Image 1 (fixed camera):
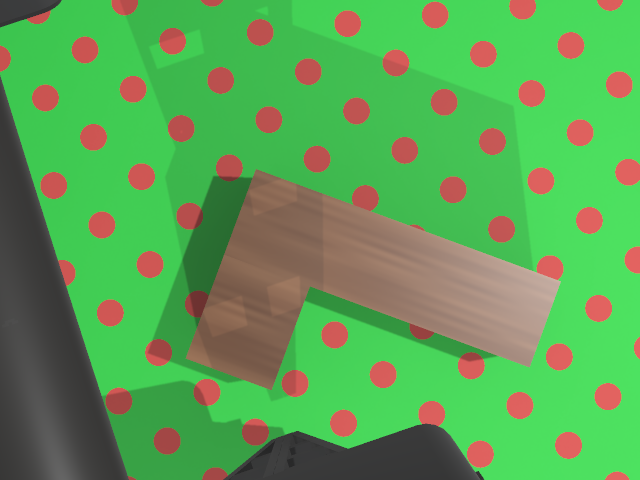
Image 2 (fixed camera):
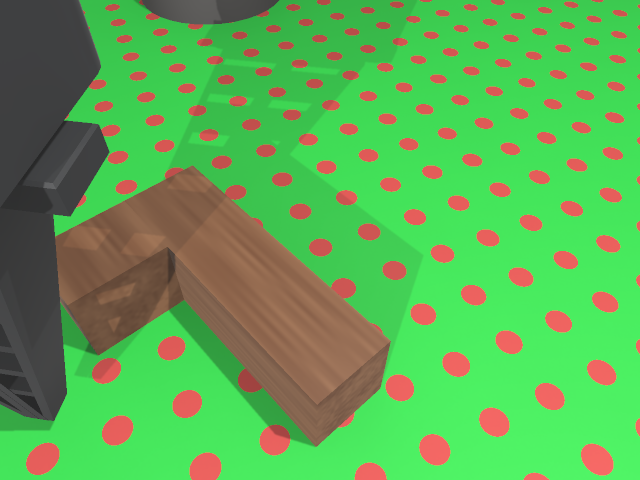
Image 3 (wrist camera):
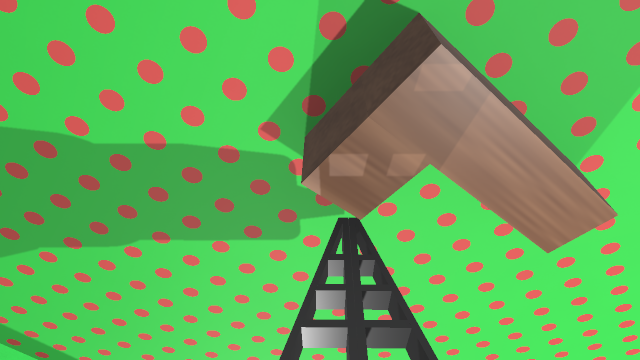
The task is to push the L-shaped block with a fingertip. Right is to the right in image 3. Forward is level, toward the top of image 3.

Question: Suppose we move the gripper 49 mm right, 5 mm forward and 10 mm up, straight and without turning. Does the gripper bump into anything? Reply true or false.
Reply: false

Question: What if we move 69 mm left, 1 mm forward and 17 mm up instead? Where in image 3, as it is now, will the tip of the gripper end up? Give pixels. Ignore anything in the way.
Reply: [175, 251]

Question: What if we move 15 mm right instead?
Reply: [383, 224]

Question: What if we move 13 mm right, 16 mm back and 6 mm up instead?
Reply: [375, 258]

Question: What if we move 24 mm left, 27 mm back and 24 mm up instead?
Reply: [291, 308]
